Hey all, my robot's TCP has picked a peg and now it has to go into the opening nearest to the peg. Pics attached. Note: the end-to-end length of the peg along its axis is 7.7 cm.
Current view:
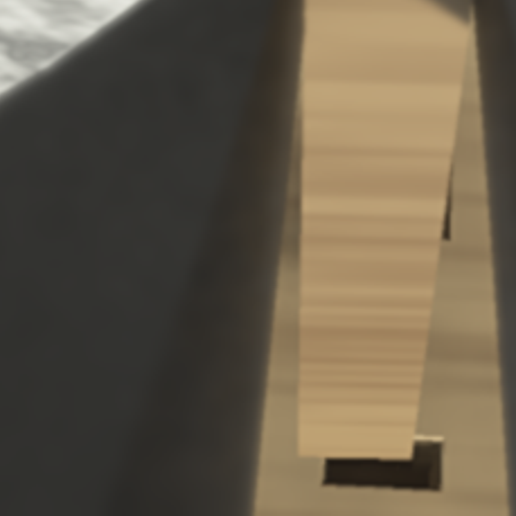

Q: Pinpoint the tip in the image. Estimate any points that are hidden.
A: (355, 401)

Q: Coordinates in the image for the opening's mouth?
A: (385, 421)

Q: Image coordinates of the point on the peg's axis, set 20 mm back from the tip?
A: (365, 274)

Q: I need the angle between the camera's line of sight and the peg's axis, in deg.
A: 24

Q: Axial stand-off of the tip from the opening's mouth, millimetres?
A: Hard to tell when looking along the axis: about 0 to 13 mm. A look from the side would help.

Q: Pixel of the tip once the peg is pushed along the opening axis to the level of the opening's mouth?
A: (355, 407)

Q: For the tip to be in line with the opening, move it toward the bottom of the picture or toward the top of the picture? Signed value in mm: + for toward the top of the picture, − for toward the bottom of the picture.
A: -1.1

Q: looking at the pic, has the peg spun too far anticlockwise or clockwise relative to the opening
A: anticlockwise

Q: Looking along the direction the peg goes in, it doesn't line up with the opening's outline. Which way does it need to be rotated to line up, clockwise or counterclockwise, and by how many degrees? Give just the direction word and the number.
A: clockwise 2

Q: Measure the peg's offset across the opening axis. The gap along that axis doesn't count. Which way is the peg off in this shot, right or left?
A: It's off to the left.

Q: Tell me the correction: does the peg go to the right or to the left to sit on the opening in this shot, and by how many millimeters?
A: To the right, 2.4 millimeters

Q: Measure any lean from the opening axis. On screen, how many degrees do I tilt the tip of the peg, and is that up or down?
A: 15°, up

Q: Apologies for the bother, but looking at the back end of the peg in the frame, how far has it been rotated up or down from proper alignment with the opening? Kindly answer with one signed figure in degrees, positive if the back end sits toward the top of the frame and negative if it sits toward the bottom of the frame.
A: +15°

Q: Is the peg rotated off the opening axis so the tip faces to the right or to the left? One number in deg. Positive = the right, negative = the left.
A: -1

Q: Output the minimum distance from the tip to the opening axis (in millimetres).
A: 2.6

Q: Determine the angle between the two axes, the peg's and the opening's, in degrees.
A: 15
